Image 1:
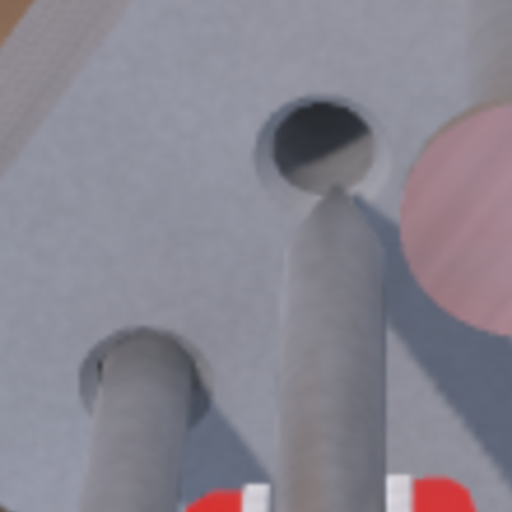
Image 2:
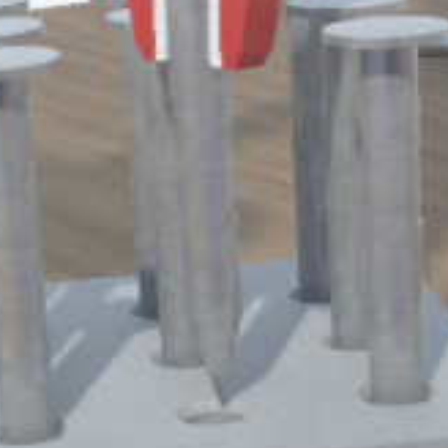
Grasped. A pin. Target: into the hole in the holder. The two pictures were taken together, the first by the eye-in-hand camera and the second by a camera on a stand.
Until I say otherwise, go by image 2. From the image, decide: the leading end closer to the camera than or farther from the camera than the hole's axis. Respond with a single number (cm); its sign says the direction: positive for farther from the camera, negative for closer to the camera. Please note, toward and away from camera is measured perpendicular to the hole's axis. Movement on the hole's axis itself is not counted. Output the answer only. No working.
0.16
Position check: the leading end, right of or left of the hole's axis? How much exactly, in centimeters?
Right, 0.06 cm
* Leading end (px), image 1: (336, 189)
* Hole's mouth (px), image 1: (323, 156)
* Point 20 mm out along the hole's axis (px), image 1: (314, 329)
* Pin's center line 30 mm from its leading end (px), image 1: (329, 468)
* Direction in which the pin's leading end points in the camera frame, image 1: [-0.05, -0.42, 0.90]
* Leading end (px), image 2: (219, 394)
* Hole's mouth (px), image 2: (214, 411)
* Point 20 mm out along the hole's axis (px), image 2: (203, 216)
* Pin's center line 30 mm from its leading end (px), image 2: (200, 97)
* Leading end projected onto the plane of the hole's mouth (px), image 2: (220, 406)
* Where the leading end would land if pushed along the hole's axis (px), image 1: (337, 180)
